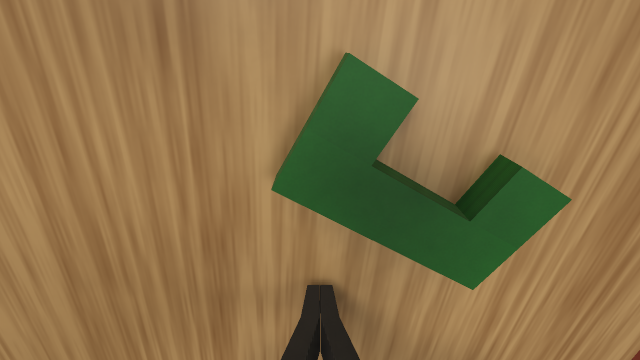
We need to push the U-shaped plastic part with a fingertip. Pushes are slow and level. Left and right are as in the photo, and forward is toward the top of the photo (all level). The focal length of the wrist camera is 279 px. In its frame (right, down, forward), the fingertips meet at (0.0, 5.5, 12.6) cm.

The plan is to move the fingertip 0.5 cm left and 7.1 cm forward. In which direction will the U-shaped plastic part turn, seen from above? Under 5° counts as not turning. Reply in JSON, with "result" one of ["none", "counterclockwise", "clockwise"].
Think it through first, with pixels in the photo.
The push goes from (319, 302) to (305, 153).
In the photo, it goes mostly up.
The center of mass is at (411, 194).
The push's line passes left of the center of mass.
Pushing up, left of the center of mass, turns it clockwise.
Answer: {"result": "clockwise"}
